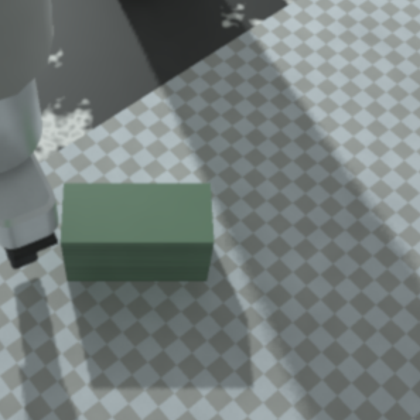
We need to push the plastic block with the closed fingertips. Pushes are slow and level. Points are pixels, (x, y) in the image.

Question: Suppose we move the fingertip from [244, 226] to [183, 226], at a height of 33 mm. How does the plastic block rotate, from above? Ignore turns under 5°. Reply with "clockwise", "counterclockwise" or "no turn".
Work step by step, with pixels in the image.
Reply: In the image, it goes mostly left.
The center of mass is at [137, 233]. Projected to the push's height, it's at [137, 227].
The push's line passes through the center of mass.
Pushing left, through the center of mass, slides it with almost no turn.
Answer: no turn
